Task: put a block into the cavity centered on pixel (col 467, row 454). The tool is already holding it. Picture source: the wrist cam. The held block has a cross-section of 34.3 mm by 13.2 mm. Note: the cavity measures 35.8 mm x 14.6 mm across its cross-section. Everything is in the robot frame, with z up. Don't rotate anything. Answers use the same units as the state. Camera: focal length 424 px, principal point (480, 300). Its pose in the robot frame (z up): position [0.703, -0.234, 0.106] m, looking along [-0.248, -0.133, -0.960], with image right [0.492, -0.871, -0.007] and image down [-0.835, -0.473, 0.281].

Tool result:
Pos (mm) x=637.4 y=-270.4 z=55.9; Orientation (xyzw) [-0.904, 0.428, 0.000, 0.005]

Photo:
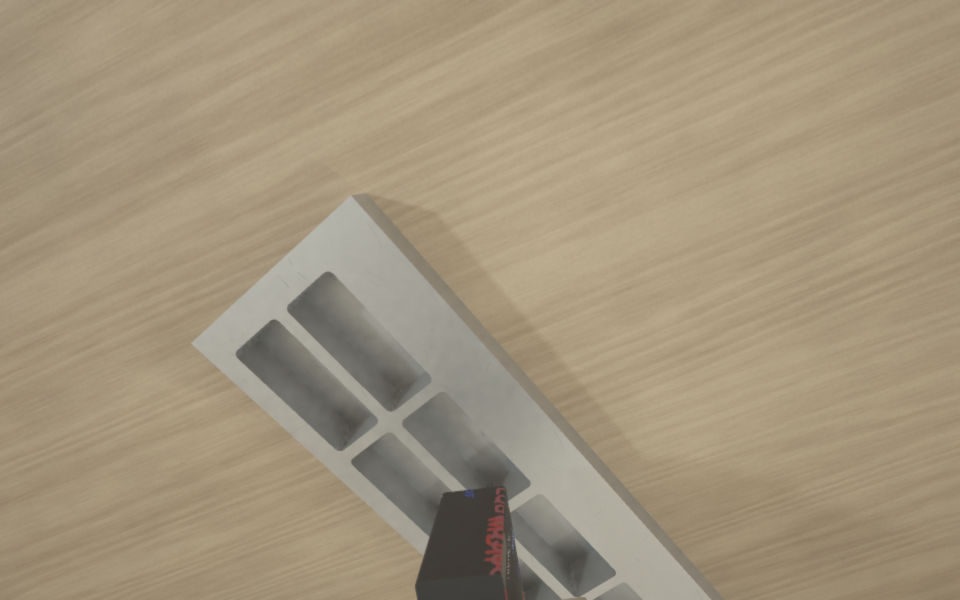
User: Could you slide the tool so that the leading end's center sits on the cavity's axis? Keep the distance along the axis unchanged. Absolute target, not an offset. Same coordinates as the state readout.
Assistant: x=642.6 y=-262.0 z=55.9
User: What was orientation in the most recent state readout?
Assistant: [-0.904, 0.428, 0.000, 0.005]
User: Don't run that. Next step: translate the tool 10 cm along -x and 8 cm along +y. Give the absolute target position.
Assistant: x=537.4 y=-190.4 z=55.9
